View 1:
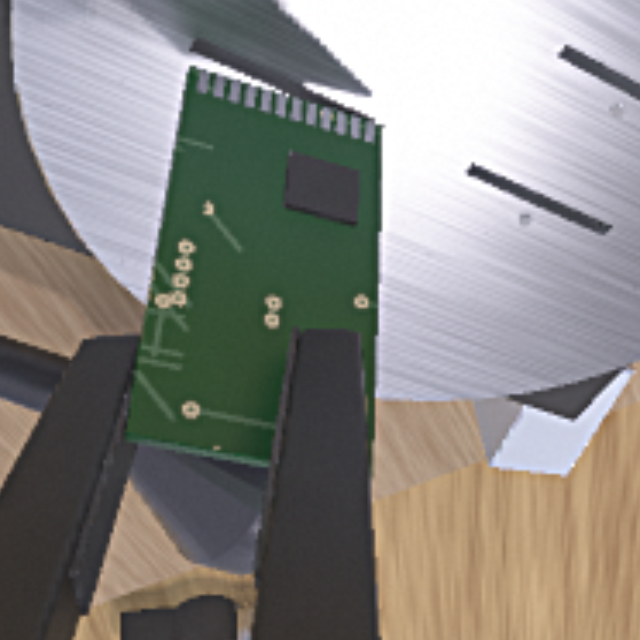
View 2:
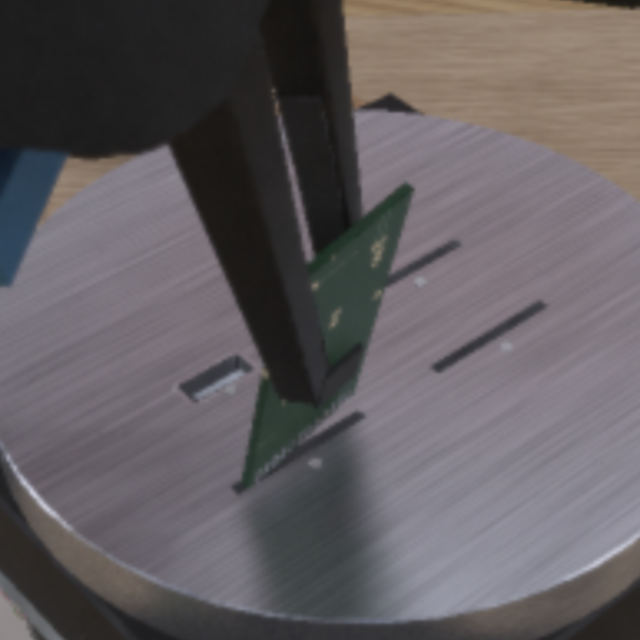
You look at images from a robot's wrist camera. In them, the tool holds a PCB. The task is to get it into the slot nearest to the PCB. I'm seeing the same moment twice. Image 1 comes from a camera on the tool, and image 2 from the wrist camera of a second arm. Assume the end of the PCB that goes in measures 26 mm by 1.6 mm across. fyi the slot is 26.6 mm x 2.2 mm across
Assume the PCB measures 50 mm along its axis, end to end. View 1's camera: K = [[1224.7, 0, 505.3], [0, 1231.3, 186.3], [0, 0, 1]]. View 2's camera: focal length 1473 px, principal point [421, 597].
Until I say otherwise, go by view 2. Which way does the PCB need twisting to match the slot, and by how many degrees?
Clockwise, 10°

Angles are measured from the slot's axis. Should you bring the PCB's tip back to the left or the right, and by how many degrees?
The right, 9°

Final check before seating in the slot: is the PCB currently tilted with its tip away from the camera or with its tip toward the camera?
It is tilted with its tip 13° away from the camera.

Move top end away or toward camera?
away

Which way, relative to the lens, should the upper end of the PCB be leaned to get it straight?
Away from the lens

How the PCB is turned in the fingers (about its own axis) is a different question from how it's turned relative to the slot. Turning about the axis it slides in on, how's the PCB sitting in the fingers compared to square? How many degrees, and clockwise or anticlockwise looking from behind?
27 degrees clockwise

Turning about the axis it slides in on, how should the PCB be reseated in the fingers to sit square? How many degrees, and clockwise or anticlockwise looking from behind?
27 degrees anticlockwise

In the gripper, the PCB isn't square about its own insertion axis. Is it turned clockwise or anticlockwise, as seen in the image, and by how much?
clockwise, 27°
